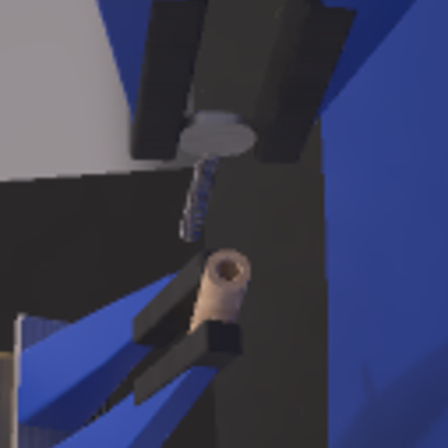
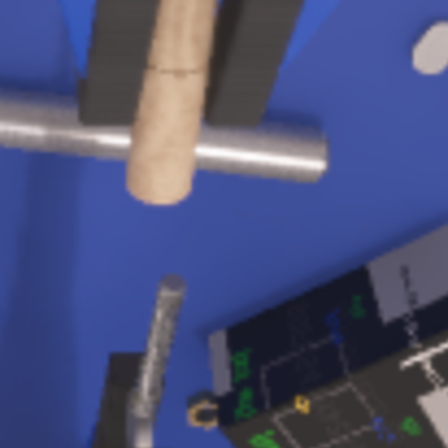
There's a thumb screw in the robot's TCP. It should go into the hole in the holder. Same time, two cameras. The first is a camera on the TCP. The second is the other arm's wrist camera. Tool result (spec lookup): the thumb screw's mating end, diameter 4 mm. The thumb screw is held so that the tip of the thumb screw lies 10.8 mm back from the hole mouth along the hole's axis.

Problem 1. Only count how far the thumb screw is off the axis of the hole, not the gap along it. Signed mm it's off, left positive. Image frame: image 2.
-4 mm

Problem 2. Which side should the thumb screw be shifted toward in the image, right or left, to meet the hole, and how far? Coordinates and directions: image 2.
Left, 4 mm

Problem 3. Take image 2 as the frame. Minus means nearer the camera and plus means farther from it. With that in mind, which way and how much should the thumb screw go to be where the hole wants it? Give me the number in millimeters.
+8 mm

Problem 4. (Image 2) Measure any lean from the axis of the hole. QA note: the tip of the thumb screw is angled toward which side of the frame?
Right

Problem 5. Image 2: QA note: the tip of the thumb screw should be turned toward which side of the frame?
Left
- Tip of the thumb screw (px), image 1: [189, 232]
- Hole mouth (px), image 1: [228, 269]
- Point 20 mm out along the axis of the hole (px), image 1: [243, 217]
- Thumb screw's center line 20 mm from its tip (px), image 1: [204, 177]
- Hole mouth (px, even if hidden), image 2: [158, 183]
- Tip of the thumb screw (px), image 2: [173, 282]
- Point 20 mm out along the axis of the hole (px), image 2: [144, 285]
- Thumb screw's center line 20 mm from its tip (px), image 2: [151, 373]
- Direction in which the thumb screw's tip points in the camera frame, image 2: [0.05, -0.77, -0.64]
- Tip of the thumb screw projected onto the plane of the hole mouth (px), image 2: [182, 225]
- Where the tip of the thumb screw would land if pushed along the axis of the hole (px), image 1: [183, 260]
